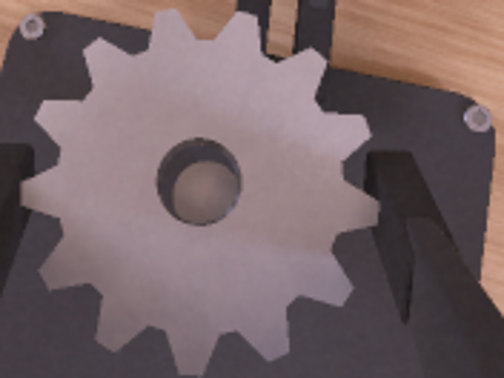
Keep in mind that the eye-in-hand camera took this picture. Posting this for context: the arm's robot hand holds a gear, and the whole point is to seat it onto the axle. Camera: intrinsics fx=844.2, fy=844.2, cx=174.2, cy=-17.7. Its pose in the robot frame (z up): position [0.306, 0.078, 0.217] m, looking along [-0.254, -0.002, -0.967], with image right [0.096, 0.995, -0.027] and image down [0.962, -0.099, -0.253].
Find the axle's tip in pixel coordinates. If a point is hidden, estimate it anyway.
(207, 196)
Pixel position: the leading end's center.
(199, 183)
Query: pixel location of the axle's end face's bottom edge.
(207, 232)
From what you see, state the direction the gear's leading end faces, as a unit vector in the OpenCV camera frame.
[0.03, 0.25, 0.97]
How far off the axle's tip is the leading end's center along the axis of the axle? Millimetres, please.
Can't tell exactly when looking along the axis: about 0 to 16 mm. A look from the side would help.
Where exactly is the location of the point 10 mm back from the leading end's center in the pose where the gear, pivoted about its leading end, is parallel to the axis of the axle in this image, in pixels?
(199, 182)
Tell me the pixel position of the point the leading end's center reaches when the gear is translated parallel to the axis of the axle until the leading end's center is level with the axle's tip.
(199, 184)
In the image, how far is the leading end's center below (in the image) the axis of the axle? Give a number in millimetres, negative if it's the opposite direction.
-2.2
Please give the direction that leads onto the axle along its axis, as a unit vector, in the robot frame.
[0.00, 0.00, -1.00]
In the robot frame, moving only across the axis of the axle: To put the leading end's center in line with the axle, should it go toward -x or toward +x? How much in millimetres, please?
2.3 mm +x
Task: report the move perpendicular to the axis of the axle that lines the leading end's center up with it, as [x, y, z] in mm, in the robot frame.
[2.3, 1.3, 0.0]
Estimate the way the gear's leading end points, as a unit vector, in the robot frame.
[0.00, 0.00, -1.00]
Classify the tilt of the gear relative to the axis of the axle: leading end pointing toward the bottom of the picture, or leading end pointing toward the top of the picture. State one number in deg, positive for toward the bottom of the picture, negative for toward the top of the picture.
0.0
